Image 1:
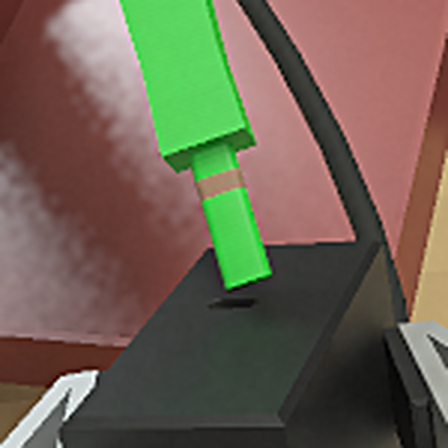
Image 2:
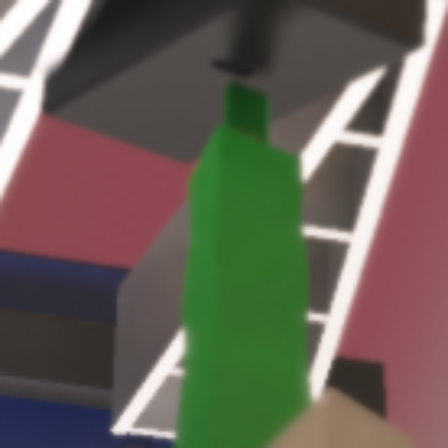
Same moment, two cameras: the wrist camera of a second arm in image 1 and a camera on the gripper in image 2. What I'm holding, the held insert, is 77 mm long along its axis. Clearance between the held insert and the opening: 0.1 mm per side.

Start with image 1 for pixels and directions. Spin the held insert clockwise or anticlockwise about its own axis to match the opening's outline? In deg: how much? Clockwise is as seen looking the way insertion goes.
Hard to tell from this view: probably between 33° clockwise and 4° clockwise. A closer look or another angle would help.

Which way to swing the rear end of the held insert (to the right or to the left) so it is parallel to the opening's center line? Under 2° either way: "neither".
right

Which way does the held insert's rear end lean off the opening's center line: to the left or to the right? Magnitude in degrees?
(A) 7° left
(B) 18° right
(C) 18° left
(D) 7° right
A

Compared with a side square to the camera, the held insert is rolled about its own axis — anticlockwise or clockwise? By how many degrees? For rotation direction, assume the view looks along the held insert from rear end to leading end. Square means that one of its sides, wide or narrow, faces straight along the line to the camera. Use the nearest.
Unclear from this view: probably between 17° clockwise and 12° anticlockwise. I'd look again from closer, or from another side.

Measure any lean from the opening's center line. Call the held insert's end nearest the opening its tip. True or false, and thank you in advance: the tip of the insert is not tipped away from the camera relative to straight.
True
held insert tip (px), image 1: [249, 283]
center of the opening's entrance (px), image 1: [232, 303]
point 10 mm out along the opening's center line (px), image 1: [212, 179]
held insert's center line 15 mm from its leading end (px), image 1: [197, 106]
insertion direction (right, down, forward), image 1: [0.15, 0.99, 0.07]
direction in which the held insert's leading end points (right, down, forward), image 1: [0.29, 0.83, -0.47]
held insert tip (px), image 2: [246, 93]
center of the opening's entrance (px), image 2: [232, 69]
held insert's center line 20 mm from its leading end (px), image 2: [245, 239]
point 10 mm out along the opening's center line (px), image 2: [224, 184]
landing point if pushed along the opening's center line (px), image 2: [247, 75]
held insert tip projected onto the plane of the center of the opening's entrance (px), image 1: [252, 303]
